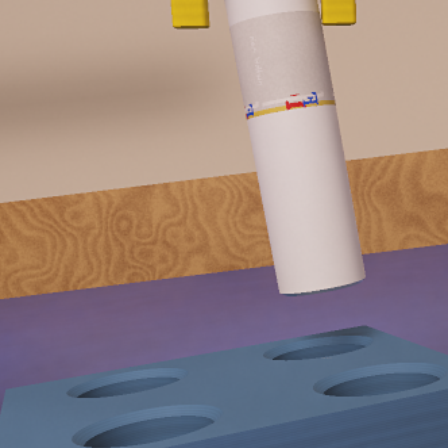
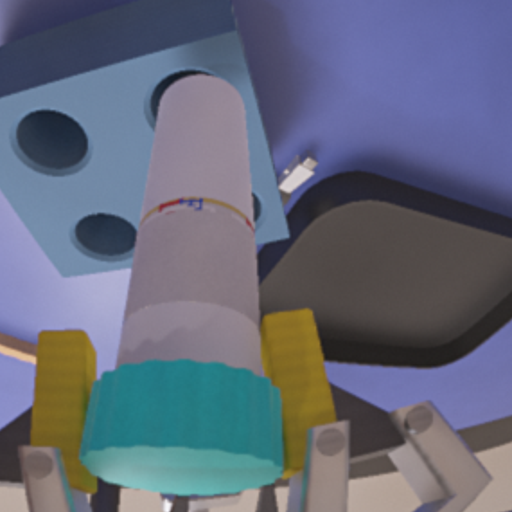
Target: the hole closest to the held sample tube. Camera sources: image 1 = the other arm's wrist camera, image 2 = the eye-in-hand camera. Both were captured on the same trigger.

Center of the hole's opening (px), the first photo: (318, 347)
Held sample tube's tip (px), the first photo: (323, 287)
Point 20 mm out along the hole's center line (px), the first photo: (309, 275)
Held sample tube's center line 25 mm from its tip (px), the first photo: (307, 200)
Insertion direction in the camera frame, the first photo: [0.12, 0.98, 0.16]
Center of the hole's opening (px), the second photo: (190, 108)
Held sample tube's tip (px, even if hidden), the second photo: (201, 110)
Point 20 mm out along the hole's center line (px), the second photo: (191, 146)
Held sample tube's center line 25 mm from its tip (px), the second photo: (199, 166)
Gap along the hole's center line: 15.1 mm
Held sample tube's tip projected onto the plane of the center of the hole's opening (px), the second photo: (200, 84)
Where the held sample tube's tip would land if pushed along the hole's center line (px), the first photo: (330, 340)

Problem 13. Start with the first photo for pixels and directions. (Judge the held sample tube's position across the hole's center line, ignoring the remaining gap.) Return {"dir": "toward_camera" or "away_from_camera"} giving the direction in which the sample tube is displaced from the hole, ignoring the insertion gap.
{"dir": "away_from_camera"}

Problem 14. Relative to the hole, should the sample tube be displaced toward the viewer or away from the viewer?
Toward the viewer

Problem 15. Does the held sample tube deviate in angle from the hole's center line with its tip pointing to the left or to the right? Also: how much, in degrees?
3° right

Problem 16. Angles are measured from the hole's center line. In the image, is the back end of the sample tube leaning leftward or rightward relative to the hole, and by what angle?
Leftward, 3°

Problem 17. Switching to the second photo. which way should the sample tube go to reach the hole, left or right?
left

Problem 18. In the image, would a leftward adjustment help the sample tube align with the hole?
Yes
